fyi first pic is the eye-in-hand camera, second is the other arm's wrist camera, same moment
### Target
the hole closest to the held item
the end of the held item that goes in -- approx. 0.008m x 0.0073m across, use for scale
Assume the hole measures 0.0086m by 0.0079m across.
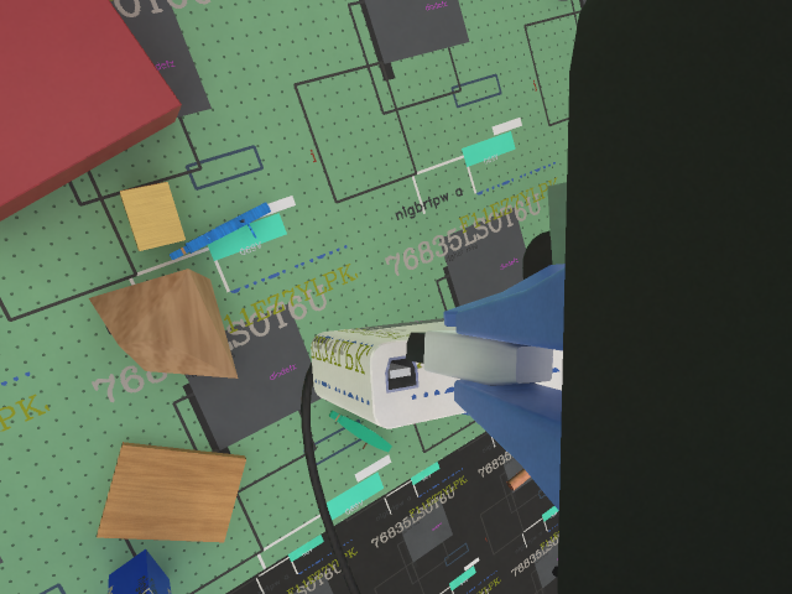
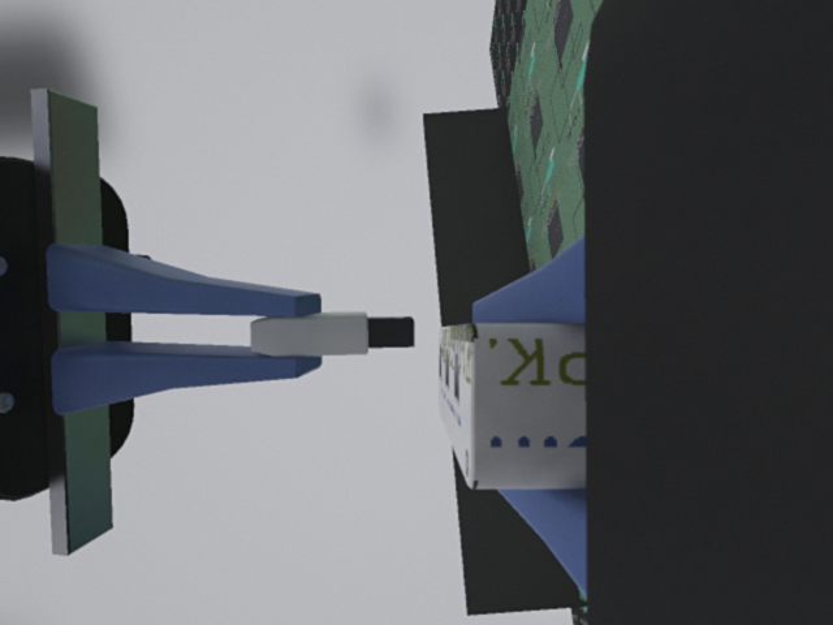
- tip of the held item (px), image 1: (418, 345)
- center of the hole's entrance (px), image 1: (401, 373)
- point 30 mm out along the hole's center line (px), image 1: (463, 389)
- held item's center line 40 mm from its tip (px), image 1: (531, 363)
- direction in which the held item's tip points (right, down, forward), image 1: [-0.54, -0.02, 0.84]
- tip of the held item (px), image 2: (413, 331)
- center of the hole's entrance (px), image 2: (440, 361)
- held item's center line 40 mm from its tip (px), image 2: (257, 334)
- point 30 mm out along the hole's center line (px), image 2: (327, 361)
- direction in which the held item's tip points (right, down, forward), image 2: [0.99, -0.02, 0.11]
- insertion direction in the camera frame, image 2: [1.00, 0.00, 0.02]
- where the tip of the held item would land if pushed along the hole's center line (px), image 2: (441, 331)
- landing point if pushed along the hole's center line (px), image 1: (405, 343)
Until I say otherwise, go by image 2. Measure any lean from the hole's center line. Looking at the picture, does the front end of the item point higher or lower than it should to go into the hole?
higher
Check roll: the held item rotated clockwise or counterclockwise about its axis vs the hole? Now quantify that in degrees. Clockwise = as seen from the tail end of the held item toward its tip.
clockwise, 6°
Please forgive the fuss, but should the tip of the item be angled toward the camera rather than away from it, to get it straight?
Yes
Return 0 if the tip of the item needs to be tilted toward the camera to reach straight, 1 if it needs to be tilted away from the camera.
0
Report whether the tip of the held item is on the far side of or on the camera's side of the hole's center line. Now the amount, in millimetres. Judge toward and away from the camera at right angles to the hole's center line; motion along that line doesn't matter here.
camera's side, 2.0 mm
